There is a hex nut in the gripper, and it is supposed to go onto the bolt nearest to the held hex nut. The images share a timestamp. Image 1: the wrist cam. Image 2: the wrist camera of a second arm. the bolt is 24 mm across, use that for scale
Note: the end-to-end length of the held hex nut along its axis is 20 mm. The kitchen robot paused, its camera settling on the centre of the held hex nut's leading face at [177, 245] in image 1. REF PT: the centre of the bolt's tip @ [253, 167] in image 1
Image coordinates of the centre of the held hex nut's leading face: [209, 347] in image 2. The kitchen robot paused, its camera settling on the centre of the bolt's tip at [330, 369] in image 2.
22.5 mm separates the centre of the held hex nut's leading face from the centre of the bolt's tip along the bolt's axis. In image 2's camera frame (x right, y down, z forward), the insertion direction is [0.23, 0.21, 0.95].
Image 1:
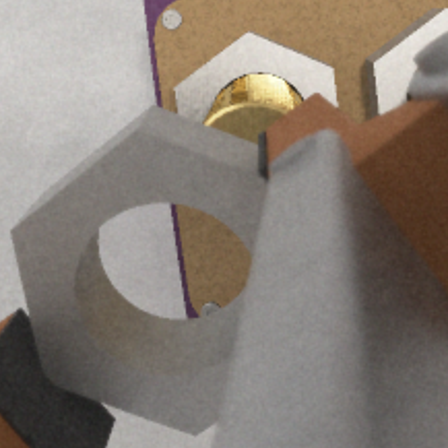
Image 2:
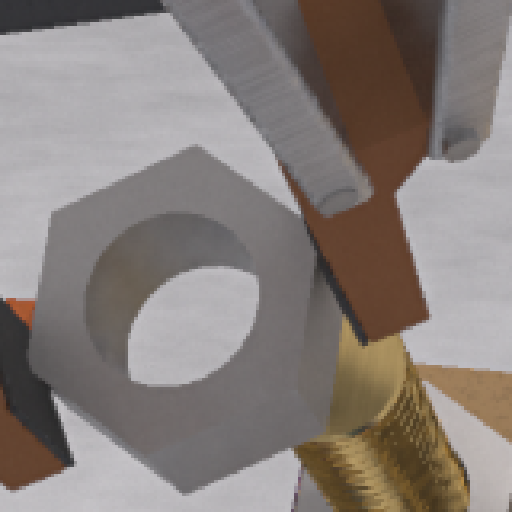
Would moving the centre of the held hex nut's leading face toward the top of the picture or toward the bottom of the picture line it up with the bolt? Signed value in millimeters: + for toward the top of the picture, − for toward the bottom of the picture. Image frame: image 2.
4.4
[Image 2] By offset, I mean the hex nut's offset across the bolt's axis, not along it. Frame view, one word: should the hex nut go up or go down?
up
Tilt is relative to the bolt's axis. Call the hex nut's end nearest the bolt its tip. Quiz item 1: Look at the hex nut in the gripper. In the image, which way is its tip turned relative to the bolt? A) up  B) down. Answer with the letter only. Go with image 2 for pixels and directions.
A
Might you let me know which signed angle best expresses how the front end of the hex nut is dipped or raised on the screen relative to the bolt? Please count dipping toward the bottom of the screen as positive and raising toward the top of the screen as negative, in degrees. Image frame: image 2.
-3°
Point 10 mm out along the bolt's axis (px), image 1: [252, 177]
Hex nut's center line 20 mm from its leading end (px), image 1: [166, 291]
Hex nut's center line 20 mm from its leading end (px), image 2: [171, 300]
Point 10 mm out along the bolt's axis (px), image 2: [316, 344]
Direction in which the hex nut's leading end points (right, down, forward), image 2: [0.22, 0.16, 0.96]
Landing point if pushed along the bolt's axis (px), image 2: [247, 403]
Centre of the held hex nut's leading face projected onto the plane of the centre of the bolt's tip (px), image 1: [190, 213]
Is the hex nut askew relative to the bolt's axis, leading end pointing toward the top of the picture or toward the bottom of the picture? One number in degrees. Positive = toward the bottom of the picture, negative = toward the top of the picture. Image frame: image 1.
-3
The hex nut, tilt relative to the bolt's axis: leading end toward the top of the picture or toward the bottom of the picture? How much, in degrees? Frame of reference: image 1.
Up, 3 degrees
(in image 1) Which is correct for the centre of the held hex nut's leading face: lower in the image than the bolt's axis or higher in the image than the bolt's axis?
Lower
